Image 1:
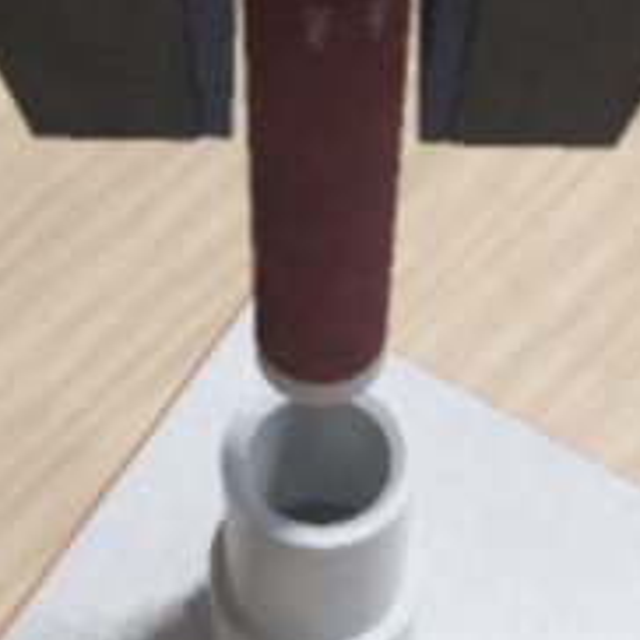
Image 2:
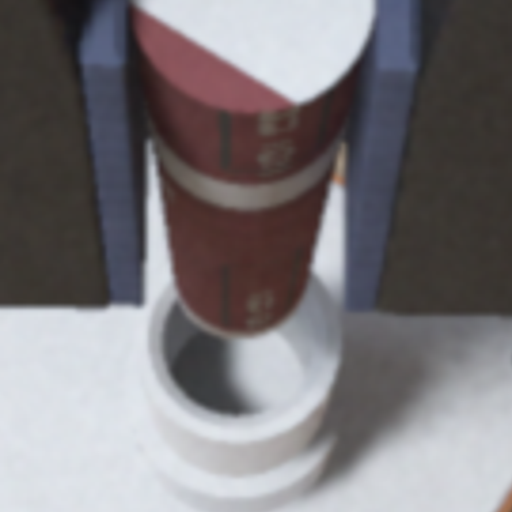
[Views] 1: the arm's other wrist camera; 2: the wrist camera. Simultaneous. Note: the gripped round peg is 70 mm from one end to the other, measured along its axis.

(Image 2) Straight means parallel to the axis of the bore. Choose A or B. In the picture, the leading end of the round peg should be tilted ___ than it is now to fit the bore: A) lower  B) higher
A
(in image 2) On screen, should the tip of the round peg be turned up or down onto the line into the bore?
down
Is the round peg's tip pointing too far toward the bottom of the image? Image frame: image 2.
No
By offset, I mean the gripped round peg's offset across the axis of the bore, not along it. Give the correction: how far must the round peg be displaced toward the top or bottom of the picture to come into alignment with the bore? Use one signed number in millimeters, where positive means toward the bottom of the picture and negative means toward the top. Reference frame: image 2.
+1.2 mm
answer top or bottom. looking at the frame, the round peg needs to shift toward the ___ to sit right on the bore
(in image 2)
bottom
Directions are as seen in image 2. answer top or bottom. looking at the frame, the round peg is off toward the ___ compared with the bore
top
